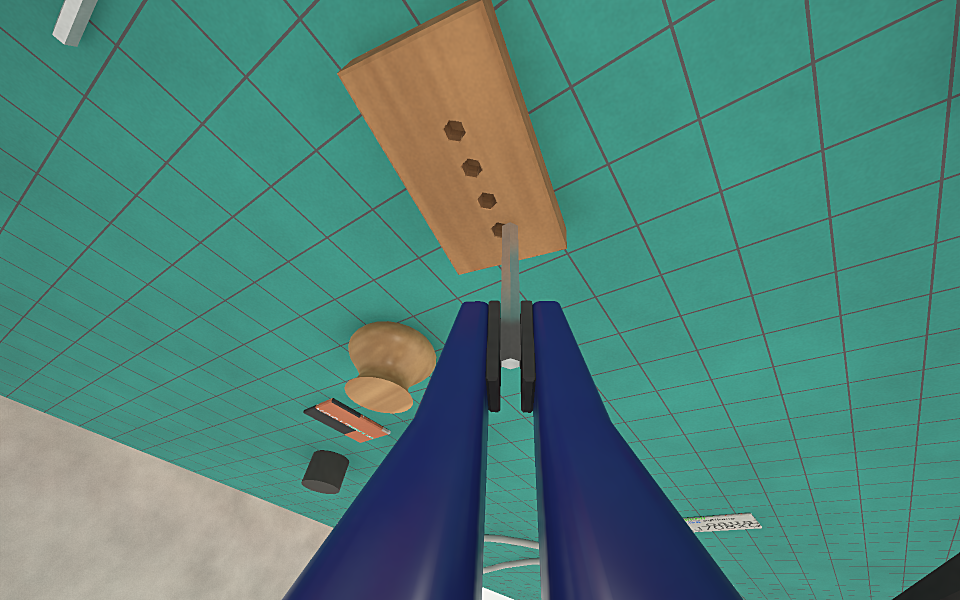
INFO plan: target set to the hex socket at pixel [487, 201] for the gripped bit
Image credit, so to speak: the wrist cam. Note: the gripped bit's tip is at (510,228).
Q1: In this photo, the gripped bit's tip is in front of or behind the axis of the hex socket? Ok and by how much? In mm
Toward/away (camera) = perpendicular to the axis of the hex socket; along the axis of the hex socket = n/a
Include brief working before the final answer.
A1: Tip at (510,228), hex socket at (487,201)
Gap along the axis ≈ 0.9 mm
Pushed straight in, it lands at (510,226)
Its miss has a component of 21.0 px away from the viewer
Scale that way ≈ 3.61 px/mm
Offset = 21.0 / 3.61 = 5.8 mm
Final answer: 5.8 mm behind

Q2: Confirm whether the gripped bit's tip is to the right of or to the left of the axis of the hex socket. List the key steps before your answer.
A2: Tip at (510,228), hex socket at (487,201)
Gap along the axis ≈ 0.9 mm
Pushed straight in, it lands at (510,226)
Its miss has a component of 26.9 px to the right
Scale that way ≈ 4.27 px/mm
Offset = 26.9 / 4.27 = 6.3 mm
Final answer: right

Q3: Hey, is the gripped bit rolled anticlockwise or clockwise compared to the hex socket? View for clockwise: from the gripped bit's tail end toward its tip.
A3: clockwise

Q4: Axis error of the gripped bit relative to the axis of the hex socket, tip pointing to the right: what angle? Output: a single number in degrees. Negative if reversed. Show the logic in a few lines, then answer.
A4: Tip at (510,228)
30 mm back along its center line: (510,330)
If it were straight, that would be at (498,324)
The difference has a component of 12.8 px to the right
At about 5.32 px/mm, that's 12.8 / 5.32 = 2.4 mm
Its tail end leans asin(2.4 / 30) = 5° that way, so its tip points to the left
Final answer: -5

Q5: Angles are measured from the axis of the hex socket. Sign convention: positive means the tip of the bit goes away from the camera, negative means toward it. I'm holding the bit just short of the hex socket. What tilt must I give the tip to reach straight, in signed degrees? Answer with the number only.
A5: 3

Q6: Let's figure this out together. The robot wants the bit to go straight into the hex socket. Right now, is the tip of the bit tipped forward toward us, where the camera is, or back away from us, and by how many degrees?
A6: Forward toward us, 3 degrees.
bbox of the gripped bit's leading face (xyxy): [502, 221, 517, 235]
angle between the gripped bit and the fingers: 0°
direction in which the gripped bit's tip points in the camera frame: [0.04, -0.76, 0.65]
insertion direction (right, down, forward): [0.12, -0.72, 0.68]
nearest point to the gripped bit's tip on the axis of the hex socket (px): (486,203)
